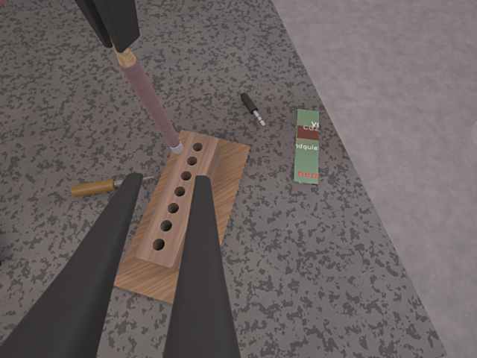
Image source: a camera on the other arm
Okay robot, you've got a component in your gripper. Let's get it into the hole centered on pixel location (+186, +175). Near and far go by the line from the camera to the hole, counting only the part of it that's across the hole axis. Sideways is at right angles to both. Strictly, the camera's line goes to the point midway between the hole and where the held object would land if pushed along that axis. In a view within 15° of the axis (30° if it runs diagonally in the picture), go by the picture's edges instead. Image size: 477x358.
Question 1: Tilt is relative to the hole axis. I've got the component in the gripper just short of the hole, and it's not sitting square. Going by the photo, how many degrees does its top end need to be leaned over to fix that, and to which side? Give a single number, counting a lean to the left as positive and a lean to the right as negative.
-4°
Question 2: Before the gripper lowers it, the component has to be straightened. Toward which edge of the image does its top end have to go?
Right
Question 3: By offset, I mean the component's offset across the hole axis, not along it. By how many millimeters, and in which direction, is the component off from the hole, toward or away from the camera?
10.5 mm away from the camera
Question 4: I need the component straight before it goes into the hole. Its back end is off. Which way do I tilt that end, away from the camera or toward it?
Away from the camera.
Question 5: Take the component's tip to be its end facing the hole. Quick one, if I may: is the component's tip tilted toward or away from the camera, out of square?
Away
